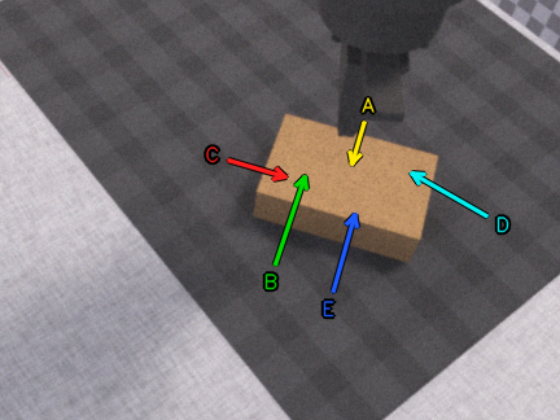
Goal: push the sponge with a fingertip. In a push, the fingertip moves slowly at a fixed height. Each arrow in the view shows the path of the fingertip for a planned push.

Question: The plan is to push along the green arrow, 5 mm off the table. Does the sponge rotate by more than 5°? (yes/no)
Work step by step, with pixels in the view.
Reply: The push goes from [275, 264] to [304, 177].
In the view, it goes mostly up.
The center of mass is at [345, 186]. Projected to the push's height, it's at [343, 194].
The push's line passes left of the center of mass.
Pushing up, left of the center of mass, turns it clockwise.
Answer: yes
